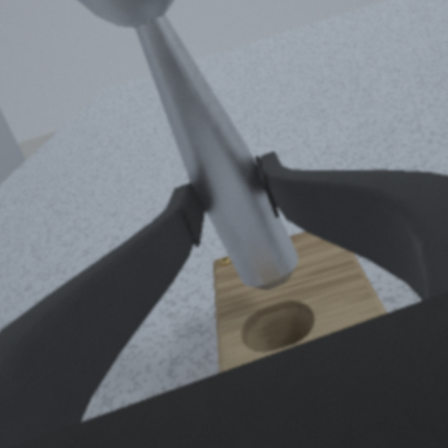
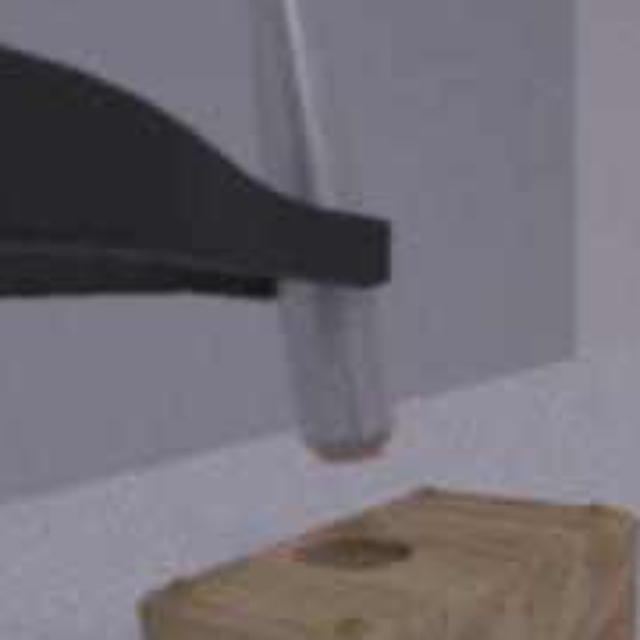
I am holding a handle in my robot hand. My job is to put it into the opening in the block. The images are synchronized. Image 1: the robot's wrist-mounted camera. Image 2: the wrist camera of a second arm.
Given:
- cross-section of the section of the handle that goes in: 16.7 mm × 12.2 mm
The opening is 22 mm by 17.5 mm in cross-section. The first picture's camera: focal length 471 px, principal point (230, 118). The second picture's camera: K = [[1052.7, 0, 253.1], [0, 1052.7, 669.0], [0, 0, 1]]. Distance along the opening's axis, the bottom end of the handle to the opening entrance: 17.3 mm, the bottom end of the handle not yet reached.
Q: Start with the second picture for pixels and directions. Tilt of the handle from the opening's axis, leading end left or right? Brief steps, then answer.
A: Leading end at (351, 458)
50 mm back along its center line: (299, 124)
If it were straight, that would be at (325, 116)
The difference has a component of 26.3 px left
At about 6.84 px/mm, that's 26.3 / 6.84 = 3.8 mm
Its back end leans asin(3.8 / 50) = 4° that way, so its leading end points right
=> Right

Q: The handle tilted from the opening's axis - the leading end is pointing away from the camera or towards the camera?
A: Towards

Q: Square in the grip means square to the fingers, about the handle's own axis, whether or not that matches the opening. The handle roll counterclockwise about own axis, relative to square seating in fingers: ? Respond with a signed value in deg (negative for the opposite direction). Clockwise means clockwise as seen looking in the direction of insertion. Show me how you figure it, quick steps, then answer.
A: Across its leading end, its midline runs from (329, 459) to (374, 457)
Square in the fingers, that would run from (329, 459) to (374, 457)
So it's rolled about 0°
=> 0

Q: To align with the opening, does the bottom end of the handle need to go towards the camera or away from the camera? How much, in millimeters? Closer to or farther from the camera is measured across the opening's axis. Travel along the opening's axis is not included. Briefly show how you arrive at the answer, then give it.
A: The second picture: leading end at (351, 458), opening at (352, 552)
The first picture: leading end at (274, 278), opening at (277, 325)
Let g be the gap along the axis, d the offset away from the second picture's camera, and s the offset to the right in the second picture
s ≈ 1.0 mm
In the second picture it looks 15.3 mm out along the axis: 0.96 g + 0.29 d = 15.3
In the first picture it looks 3.6 mm across the axis (right is positive): -0.62 d + 0.79 s = 3.6
Solving: g = 17.3 mm, d = -4.5 mm
=> 4.5 mm away
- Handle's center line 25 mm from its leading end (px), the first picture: (238, 203)
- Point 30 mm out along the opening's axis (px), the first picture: (246, 238)
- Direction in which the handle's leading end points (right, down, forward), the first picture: [0.40, 0.87, 0.30]
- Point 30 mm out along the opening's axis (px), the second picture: (338, 375)
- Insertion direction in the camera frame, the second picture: [0.11, 0.92, 0.38]
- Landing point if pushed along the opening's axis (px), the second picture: (359, 559)
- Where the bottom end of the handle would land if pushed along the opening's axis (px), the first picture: (291, 327)
